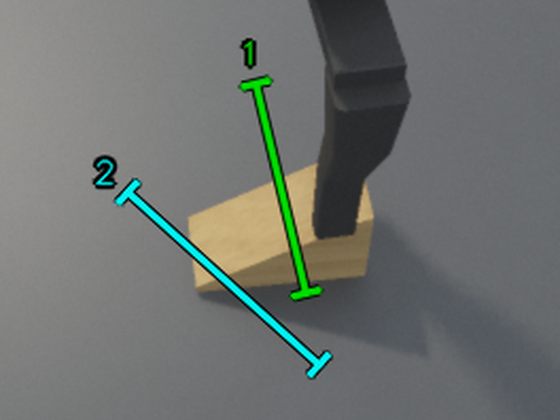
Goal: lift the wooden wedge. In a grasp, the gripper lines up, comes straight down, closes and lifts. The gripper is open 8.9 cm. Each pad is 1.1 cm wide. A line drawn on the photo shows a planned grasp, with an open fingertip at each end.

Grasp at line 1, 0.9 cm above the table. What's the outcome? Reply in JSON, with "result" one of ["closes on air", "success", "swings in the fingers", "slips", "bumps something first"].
{"result": "success"}
